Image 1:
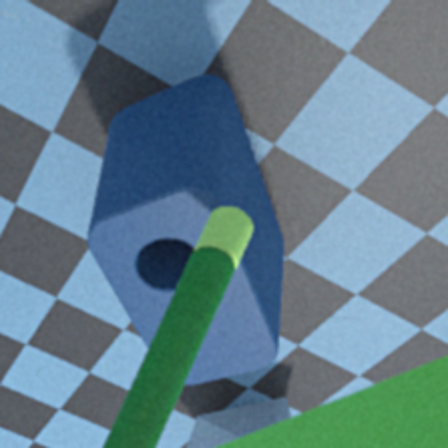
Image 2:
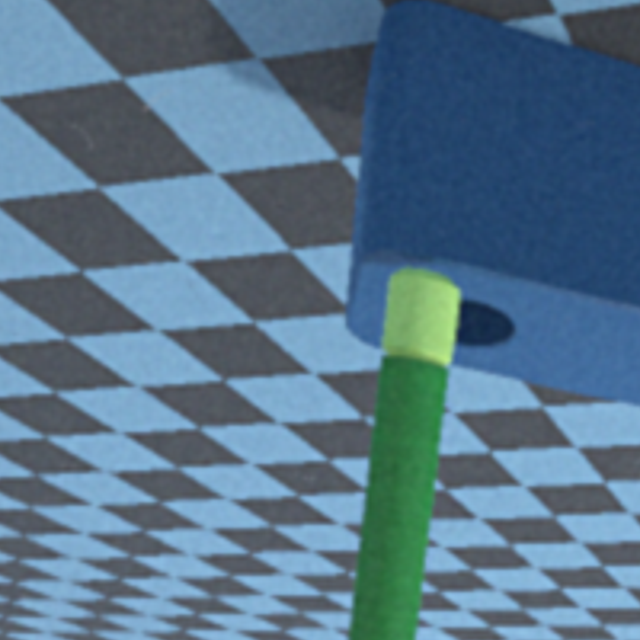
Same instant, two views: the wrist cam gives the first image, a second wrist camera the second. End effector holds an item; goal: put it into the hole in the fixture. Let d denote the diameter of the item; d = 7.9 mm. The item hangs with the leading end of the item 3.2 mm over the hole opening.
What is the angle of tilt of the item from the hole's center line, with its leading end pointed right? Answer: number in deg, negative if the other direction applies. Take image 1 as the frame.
+15

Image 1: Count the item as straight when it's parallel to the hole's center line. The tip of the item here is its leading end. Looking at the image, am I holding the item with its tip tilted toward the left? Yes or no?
No

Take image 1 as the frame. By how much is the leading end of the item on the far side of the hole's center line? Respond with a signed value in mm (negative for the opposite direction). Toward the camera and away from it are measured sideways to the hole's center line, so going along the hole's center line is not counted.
-13.3

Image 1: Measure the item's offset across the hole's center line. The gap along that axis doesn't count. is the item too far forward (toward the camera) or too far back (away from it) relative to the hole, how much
too far forward, 13.3 mm

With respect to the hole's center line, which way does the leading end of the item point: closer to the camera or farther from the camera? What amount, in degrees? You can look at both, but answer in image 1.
7 deg closer

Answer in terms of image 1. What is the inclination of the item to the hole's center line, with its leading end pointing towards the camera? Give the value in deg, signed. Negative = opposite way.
+7
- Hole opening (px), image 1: [167, 265]
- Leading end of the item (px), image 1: [232, 220]
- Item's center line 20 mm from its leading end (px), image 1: [191, 311]
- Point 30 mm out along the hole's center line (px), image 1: [150, 387]
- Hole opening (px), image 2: [465, 324]
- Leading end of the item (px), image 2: [426, 276]
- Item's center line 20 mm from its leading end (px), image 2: [404, 454]
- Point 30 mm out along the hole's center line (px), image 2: [447, 551]
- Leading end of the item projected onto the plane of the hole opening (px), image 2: [428, 249]
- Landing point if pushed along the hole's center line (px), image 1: [233, 207]

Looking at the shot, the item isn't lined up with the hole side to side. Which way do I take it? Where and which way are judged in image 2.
Right

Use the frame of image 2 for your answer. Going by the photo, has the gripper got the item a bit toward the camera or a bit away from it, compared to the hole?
A bit toward the camera, 16.2 mm.

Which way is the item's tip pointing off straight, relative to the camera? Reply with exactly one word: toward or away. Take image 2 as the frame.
toward

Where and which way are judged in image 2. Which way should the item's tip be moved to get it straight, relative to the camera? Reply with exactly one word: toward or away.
away
